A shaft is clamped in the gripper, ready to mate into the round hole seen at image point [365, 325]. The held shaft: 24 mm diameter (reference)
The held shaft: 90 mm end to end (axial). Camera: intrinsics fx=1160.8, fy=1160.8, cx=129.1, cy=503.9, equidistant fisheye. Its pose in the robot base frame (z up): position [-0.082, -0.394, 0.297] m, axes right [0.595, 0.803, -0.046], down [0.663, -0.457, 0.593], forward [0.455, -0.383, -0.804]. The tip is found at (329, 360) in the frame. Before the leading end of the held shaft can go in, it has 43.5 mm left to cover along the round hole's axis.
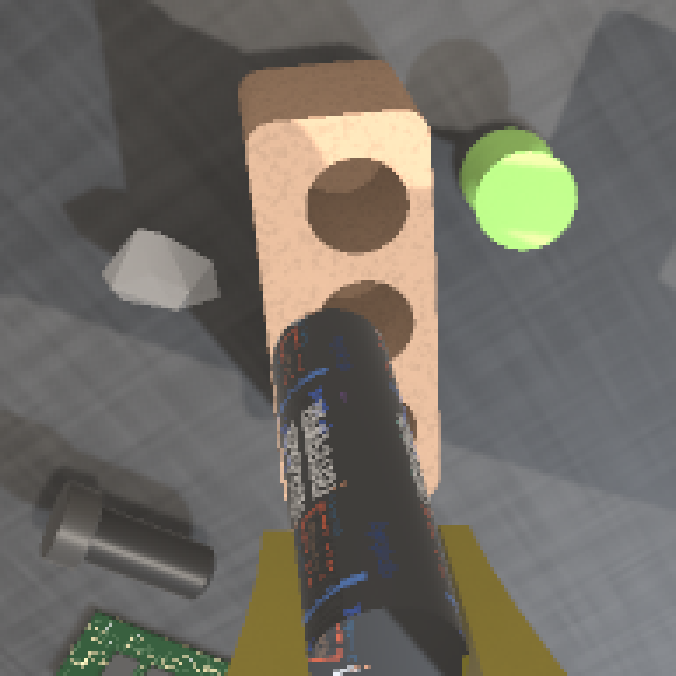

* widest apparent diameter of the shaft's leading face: 116 px
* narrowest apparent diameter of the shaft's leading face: 100 px
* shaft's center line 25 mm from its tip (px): (342, 426)
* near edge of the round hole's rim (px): (355, 282)
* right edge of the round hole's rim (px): (413, 314)
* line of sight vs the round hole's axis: 29 degrees
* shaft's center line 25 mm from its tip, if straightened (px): (342, 426)
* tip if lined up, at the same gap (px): (391, 420)
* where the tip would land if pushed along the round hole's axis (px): (311, 271)
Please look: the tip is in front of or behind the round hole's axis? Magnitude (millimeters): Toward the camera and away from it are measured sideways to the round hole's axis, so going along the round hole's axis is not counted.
17.7 mm in front
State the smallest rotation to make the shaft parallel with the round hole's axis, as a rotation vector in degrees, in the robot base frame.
[0, 0, 0]
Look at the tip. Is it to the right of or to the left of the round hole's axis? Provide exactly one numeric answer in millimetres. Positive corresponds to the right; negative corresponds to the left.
-9.7
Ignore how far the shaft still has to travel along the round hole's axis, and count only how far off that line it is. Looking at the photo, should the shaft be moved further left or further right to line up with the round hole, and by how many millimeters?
Further right, 9.7 mm
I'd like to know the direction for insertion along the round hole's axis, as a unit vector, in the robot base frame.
[0.00, 0.00, -1.00]
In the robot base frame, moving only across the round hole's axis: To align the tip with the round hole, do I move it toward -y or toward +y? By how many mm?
3.4 mm +y
